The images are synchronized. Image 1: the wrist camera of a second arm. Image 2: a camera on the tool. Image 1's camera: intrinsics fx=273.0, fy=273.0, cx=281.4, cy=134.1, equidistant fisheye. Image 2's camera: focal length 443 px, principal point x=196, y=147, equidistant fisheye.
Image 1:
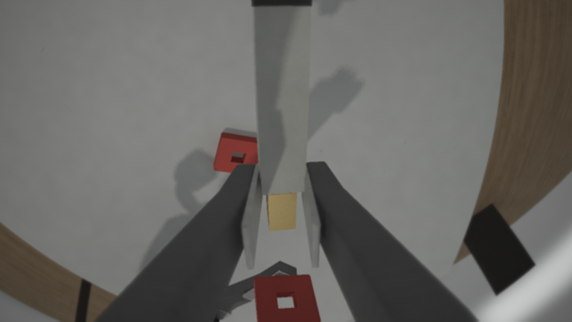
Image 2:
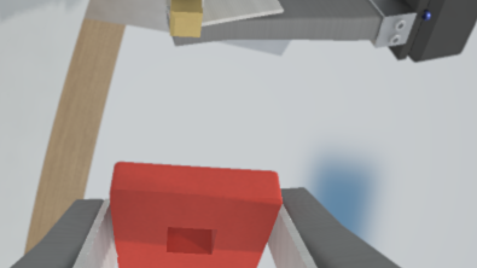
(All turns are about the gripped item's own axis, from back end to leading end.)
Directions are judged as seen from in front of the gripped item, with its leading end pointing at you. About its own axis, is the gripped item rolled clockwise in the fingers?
No
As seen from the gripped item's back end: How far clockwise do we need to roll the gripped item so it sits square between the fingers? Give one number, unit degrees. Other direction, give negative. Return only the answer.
-6.6
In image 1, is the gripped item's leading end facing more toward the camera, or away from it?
Toward
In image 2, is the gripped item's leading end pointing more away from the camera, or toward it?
Away
